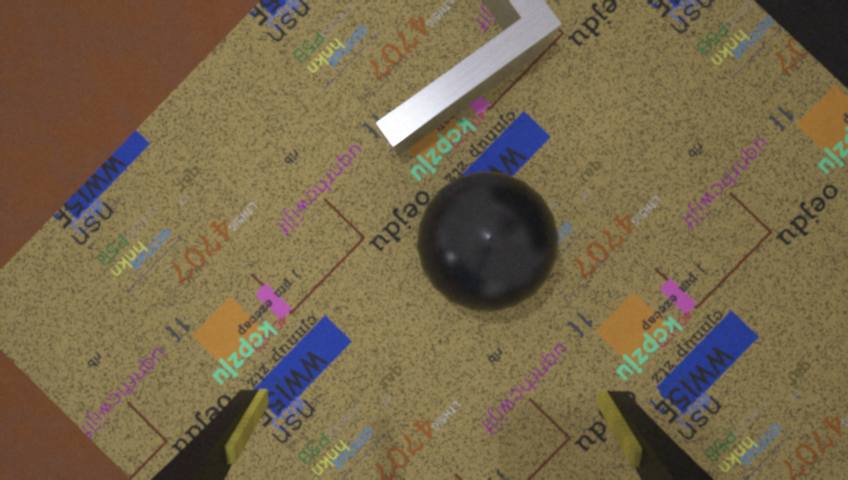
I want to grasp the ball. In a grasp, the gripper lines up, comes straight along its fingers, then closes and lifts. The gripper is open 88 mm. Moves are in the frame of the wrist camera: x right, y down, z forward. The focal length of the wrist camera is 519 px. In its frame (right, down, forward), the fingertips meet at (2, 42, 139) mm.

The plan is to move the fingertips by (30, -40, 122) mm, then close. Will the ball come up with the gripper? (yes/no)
yes

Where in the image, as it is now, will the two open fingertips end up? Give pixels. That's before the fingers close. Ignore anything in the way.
(400, 244) and (576, 244)

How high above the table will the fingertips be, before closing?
41 mm

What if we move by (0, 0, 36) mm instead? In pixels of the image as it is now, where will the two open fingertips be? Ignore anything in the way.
(300, 363) and (561, 364)

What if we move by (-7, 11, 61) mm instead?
(296, 377) and (525, 378)
